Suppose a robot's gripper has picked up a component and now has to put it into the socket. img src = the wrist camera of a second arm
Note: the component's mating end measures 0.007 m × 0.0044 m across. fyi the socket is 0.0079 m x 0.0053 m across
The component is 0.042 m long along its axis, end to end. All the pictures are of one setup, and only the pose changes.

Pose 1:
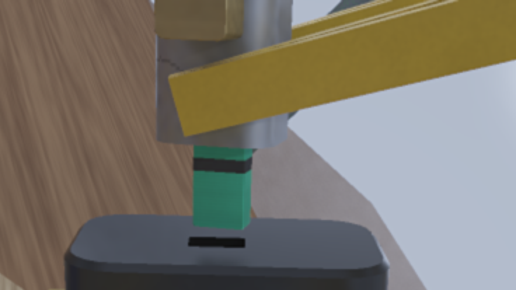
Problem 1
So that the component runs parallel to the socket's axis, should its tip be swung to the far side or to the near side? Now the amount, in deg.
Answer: far side, 2 deg
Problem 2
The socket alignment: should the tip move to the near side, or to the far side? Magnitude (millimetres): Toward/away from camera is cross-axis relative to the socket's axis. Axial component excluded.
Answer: far side, 2.2 mm
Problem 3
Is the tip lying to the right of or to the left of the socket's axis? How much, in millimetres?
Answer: right, 0.6 mm
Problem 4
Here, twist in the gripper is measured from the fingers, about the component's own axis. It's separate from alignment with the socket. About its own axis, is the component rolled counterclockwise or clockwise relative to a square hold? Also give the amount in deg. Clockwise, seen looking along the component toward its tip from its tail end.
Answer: clockwise, 14 deg
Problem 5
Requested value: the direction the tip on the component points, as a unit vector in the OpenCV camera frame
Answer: [-0.03, 0.93, 0.36]
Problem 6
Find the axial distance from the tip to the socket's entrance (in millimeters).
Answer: 3.0 mm

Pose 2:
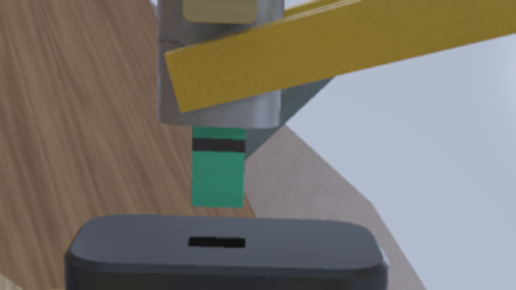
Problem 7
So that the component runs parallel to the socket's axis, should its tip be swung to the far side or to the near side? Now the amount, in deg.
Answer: 0 deg
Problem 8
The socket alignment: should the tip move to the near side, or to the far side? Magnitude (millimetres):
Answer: 0.0 mm
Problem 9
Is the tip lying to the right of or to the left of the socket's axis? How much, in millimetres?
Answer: 0.0 mm
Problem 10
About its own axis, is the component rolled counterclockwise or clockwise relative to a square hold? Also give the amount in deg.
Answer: 0 deg
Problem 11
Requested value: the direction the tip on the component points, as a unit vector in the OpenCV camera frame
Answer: [-0.04, 0.92, 0.40]
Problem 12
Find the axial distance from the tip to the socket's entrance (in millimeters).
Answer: 5.4 mm

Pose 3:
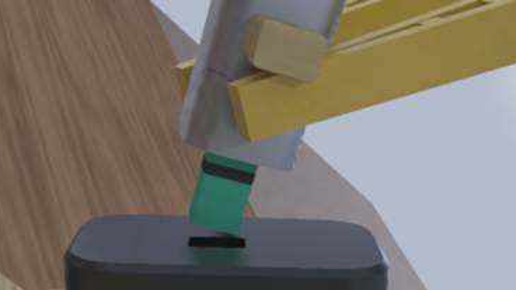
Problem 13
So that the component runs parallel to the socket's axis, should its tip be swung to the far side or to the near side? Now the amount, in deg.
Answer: near side, 1 deg
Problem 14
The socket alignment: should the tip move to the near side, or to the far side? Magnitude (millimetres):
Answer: near side, 5.1 mm
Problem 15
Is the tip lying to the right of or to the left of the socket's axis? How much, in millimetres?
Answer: left, 0.7 mm
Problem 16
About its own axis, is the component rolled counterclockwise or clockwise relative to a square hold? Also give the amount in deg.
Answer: clockwise, 12 deg
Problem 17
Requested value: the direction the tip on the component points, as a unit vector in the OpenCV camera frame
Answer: [-0.29, 0.88, 0.38]
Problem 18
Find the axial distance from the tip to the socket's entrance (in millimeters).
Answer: 1.1 mm

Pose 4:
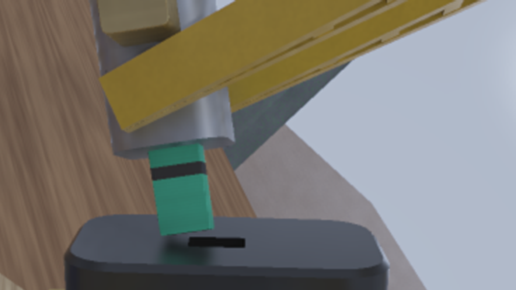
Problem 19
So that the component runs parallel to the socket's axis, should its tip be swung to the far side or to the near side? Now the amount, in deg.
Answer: far side, 16 deg
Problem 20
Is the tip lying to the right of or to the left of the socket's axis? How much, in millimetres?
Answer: left, 4.0 mm
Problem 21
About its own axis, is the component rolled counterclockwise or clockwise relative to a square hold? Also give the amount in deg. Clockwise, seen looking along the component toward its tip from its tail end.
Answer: 0 deg
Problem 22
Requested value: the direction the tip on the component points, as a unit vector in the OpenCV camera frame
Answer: [0.14, 0.98, 0.14]
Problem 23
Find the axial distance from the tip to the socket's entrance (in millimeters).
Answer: 1.3 mm

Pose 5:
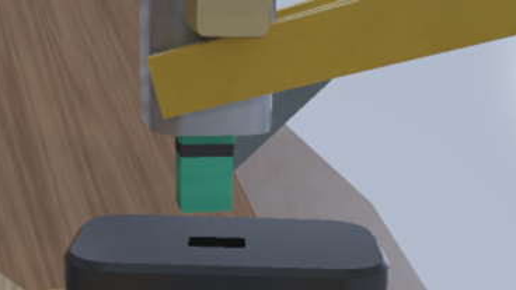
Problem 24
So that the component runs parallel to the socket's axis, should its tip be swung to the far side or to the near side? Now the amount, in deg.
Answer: near side, 4 deg
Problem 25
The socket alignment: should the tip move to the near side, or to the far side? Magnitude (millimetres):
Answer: far side, 1.4 mm
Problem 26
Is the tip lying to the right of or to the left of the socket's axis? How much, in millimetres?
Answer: left, 1.9 mm
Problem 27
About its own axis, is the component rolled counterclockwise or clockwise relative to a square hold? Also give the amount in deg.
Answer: counterclockwise, 13 deg
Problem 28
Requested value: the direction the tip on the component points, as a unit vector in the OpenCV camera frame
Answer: [-0.04, 0.89, 0.45]
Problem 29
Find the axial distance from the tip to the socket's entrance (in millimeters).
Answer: 5.2 mm

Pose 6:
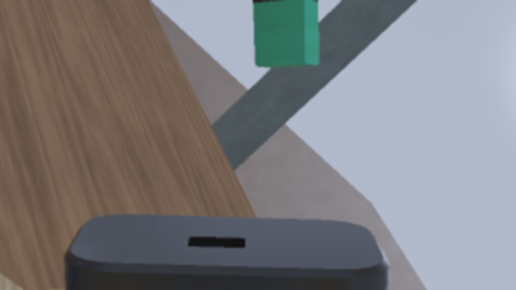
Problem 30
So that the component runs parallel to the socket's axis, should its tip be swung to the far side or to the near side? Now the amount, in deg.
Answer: far side, 9 deg
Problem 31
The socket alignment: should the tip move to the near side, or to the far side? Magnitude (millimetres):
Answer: far side, 4.2 mm
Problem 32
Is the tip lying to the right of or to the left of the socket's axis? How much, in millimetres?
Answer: right, 8.5 mm
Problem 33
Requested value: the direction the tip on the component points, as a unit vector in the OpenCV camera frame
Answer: [0.03, 0.97, 0.25]
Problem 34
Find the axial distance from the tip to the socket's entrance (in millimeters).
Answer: 24.1 mm

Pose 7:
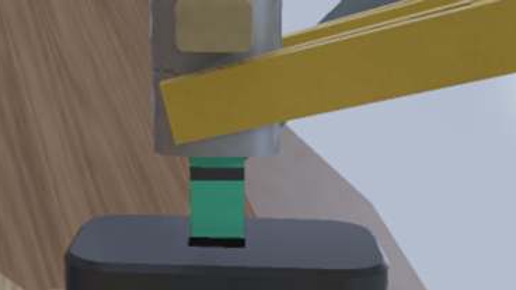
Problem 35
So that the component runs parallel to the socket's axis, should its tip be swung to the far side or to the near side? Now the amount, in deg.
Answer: 0 deg
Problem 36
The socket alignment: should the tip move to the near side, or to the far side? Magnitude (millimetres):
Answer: far side, 5.4 mm
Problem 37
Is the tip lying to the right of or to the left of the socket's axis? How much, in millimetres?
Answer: right, 0.1 mm
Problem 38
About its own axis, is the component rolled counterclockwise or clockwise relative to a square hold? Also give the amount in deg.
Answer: 0 deg
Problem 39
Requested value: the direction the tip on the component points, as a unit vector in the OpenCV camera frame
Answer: [-0.01, 0.92, 0.40]
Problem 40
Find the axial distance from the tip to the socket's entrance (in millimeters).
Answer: 2.7 mm
